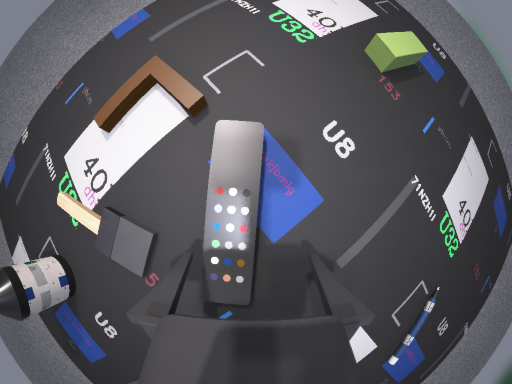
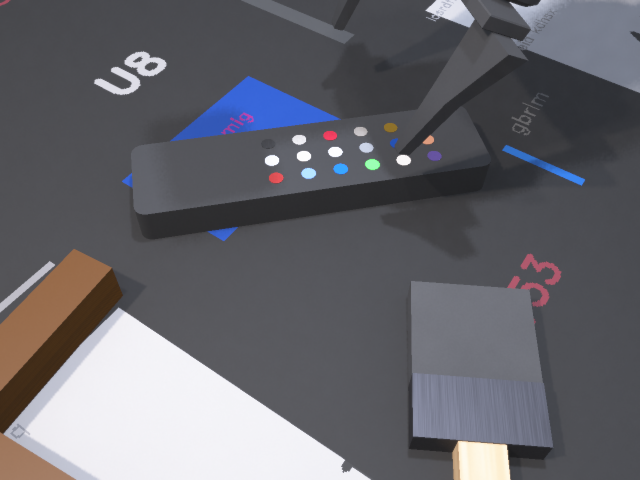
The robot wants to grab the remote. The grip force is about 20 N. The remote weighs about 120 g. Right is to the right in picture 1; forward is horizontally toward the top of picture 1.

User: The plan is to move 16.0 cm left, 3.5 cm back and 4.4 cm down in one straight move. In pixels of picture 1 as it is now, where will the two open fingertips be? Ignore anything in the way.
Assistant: [91, 260] and [148, 271]

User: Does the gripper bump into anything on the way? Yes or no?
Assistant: Yes
